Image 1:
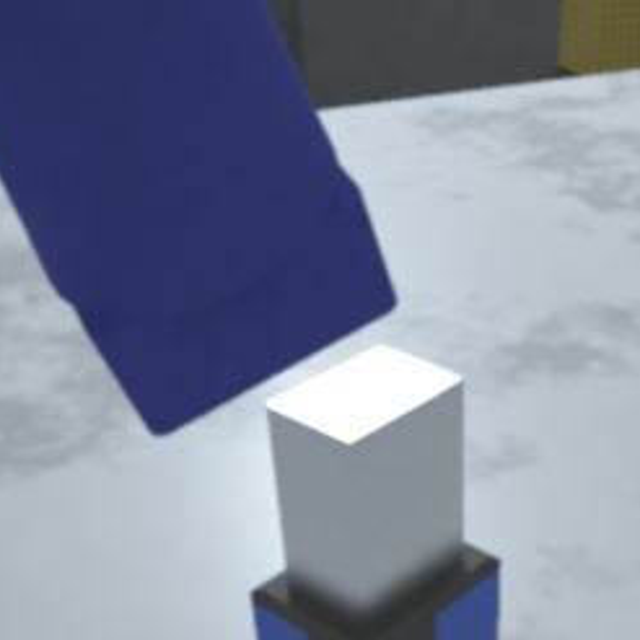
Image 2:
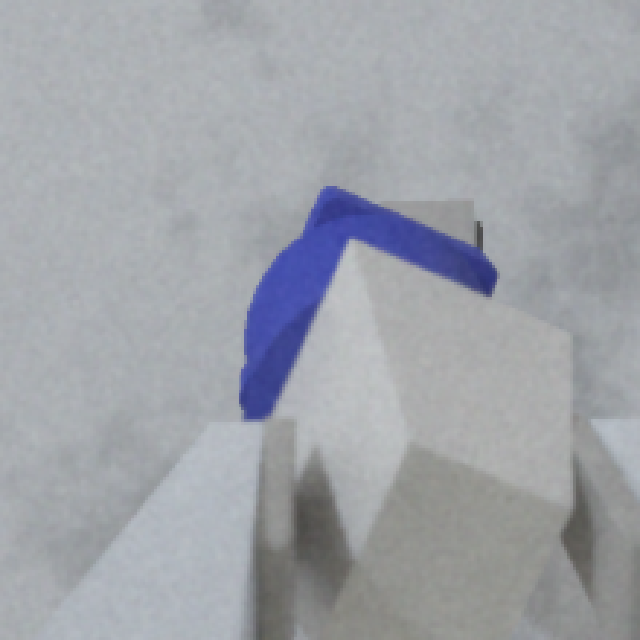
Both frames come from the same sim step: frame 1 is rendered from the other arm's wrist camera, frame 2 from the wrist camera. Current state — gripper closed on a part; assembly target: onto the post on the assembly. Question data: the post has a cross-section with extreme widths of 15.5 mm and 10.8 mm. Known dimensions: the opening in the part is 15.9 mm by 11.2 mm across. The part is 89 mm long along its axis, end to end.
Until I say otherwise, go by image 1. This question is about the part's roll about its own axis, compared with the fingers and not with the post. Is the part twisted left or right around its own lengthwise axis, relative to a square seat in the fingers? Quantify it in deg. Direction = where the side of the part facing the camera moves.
left, 24°
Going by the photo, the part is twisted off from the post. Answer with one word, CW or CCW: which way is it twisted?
CW
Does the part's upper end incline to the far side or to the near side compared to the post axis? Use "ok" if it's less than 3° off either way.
near side
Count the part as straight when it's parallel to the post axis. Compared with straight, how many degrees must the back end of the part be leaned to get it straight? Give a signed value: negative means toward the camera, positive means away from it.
+16°
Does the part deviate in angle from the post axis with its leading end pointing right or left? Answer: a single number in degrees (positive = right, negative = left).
15
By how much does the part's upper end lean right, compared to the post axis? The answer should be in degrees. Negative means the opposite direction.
-15
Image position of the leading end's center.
(241, 315)
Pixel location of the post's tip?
(365, 390)
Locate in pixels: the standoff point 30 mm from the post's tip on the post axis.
(344, 39)
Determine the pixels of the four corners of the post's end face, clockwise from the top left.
(265, 404), (380, 346), (463, 377), (349, 442)
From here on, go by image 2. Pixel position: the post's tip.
(428, 267)
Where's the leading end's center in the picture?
(361, 319)
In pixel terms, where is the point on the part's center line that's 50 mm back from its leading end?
(395, 428)
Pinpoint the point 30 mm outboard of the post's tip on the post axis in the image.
(447, 200)
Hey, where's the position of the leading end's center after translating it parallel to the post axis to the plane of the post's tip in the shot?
(359, 332)
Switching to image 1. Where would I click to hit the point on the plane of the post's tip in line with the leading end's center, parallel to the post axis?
(251, 395)
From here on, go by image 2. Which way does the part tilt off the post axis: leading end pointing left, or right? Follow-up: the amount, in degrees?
left, 2°
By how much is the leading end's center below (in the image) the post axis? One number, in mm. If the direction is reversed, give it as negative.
7.4
